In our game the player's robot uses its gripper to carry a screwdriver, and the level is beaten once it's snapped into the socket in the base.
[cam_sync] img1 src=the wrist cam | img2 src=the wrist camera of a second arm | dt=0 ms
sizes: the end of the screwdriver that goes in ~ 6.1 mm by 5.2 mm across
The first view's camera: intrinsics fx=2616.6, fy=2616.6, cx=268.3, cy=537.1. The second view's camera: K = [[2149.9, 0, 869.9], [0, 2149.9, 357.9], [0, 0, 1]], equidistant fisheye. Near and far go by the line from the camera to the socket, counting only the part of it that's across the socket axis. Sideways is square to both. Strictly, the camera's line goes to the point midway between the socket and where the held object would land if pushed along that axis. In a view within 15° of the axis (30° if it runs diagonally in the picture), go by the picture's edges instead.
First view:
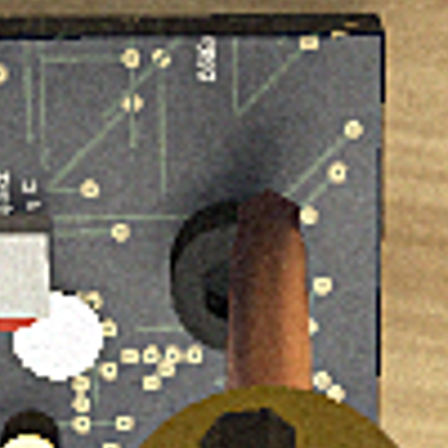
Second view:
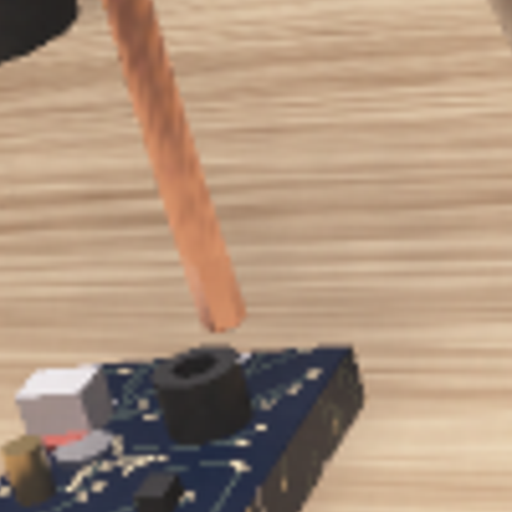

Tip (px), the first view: [268, 222]
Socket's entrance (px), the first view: [237, 289]
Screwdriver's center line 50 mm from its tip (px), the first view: [268, 421]
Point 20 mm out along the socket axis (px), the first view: [245, 361]
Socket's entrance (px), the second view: [194, 366]
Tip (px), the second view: [226, 324]
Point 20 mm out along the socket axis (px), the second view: [154, 222]
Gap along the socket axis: 2 mm
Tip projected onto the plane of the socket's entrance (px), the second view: [230, 340]
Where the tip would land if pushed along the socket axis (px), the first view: [267, 214]

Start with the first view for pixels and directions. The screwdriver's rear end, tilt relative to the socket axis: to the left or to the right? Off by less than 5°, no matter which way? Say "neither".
neither

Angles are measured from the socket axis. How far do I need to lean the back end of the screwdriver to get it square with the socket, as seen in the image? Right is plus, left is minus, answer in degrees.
3°

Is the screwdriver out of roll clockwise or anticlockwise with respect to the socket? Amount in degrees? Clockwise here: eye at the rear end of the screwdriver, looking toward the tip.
0°

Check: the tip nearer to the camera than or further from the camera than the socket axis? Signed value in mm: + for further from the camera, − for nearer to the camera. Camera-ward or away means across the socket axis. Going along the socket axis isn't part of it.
-6

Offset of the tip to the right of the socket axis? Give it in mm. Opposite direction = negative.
3

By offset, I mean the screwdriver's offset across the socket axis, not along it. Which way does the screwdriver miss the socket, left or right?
right
